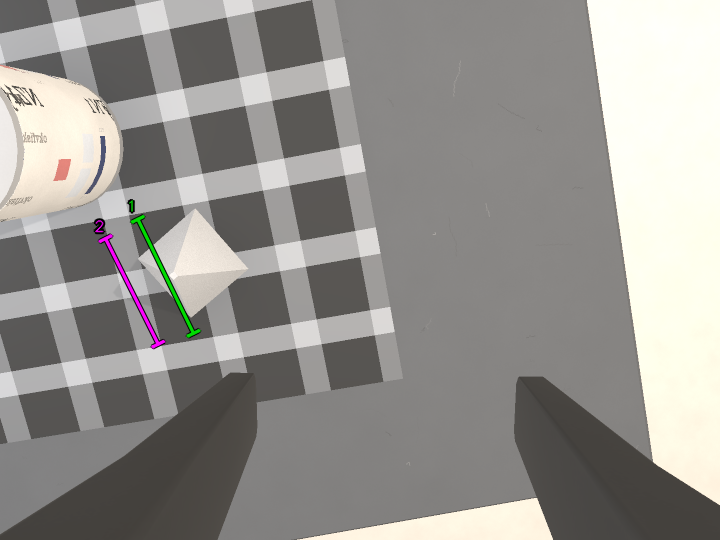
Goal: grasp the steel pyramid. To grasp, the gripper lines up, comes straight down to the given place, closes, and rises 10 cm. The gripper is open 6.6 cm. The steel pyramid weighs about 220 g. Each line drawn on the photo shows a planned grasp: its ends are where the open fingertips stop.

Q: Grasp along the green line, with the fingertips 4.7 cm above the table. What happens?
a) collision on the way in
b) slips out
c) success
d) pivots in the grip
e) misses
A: e
